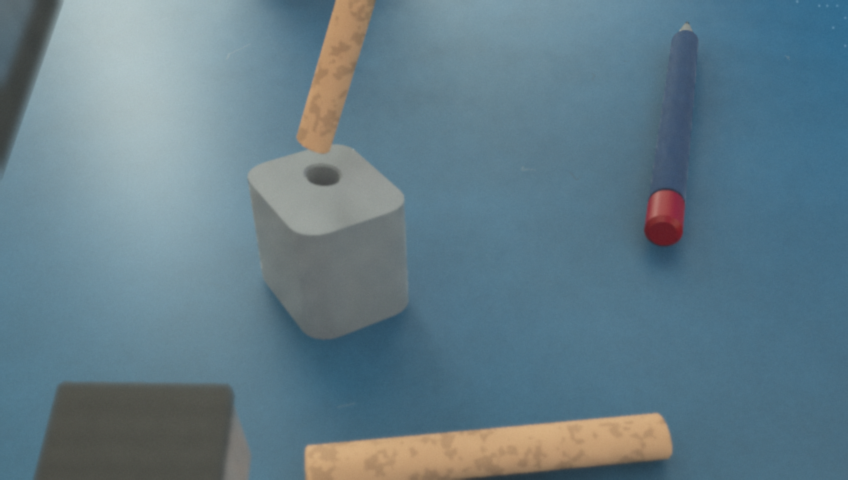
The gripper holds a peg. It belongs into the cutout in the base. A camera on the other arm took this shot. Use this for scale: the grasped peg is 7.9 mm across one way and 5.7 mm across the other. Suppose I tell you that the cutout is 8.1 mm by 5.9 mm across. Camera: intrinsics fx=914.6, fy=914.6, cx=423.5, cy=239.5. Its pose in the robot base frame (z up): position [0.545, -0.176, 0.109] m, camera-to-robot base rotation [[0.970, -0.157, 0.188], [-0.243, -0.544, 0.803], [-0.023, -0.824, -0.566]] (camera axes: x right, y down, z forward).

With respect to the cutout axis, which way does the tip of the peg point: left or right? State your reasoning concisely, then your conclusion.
Tip at (312, 145)
20 mm back along its center line: (343, 41)
If it were straight, that would be at (301, 42)
The difference has a component of 41.7 px right
At about 5.79 px/mm, that's 41.7 / 5.79 = 7.2 mm
Its rear end leans asin(7.2 / 20) = 21° that way, so its tip points left
Answer: Left
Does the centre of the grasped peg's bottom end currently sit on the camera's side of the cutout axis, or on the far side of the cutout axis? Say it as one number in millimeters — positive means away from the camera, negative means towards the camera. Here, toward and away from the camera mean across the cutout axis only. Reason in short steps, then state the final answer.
Tip at (312, 145), cutout at (322, 174)
Gap along the axis ≈ 5.9 mm
Pushed straight in, it lands at (315, 173)
Its miss has a component of 1.8 px away from the camera
Scale that way ≈ 2.67 px/mm
Offset = 1.8 / 2.67 = 0.7 mm
Answer: 0.7
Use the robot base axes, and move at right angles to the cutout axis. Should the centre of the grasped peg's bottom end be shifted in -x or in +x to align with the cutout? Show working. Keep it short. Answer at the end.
Move right ≈ 1.3 mm, along [0.99, -0.10, 0.00]
Move away from the camera ≈ -0.7 mm, along [0.10, 0.99, 0.00]
x: 1.3 × 0.99 + -0.7 × 0.1 = 1.2 mm
Answer: +x
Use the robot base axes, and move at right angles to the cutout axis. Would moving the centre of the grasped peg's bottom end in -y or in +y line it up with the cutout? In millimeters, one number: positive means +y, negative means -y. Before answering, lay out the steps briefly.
Move right ≈ 1.3 mm, along [0.99, -0.10, 0.00]
Move away from the camera ≈ -0.7 mm, along [0.10, 0.99, 0.00]
y: 1.3 × -0.1 + -0.7 × 0.99 = -0.8 mm
Answer: -0.8
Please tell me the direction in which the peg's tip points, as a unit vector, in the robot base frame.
[-0.37, -0.09, -0.92]
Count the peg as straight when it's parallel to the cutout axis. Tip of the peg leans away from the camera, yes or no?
No
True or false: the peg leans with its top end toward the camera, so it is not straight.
False
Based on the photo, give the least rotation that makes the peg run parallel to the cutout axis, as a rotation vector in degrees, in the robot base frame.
[5, -22, 0]
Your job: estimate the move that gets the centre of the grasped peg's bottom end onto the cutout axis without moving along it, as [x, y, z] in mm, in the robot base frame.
[1.2, -0.8, 0.0]
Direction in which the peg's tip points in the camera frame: [-0.32, 0.87, 0.38]
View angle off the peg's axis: 71°
